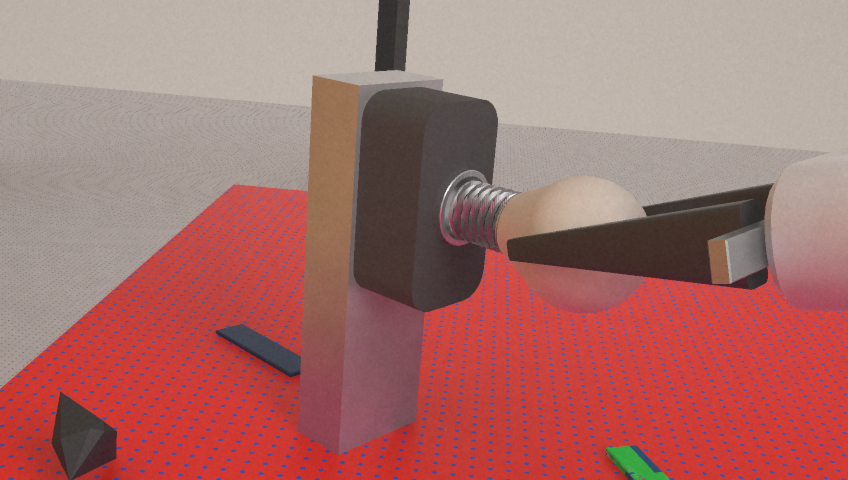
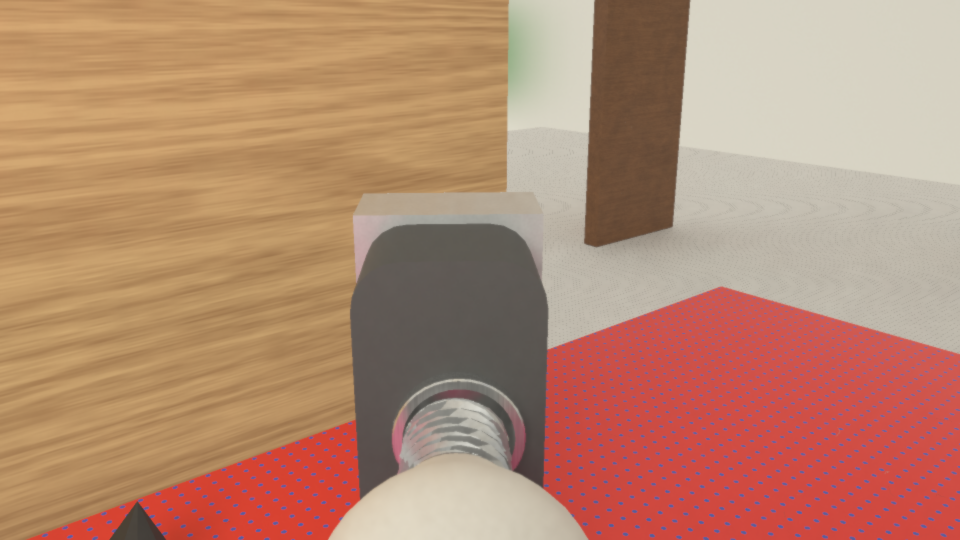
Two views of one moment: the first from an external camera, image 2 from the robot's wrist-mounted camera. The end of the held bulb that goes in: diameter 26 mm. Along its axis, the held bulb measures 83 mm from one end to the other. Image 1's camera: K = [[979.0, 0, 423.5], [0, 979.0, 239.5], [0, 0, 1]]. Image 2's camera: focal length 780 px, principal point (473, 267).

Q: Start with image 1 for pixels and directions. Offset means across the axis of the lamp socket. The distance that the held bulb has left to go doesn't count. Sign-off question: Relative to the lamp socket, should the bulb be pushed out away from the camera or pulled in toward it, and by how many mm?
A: Out away from the camera, 1 mm
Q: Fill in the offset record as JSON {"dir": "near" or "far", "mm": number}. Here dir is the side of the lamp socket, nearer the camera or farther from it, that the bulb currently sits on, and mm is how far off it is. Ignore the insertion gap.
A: {"dir": "near", "mm": 1}
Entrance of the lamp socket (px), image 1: (466, 208)
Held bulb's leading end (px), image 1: (467, 209)
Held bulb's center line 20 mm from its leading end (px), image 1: (505, 221)
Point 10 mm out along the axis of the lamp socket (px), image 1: (484, 214)
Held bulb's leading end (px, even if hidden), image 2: (455, 443)
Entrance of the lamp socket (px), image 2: (458, 440)
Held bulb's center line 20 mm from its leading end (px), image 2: (455, 491)
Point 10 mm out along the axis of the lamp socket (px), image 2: (459, 462)
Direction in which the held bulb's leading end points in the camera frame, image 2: [-0.03, -0.30, 0.95]
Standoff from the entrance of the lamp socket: 1 mm
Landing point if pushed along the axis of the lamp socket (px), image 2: (454, 440)
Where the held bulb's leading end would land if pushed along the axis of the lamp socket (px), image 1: (464, 208)
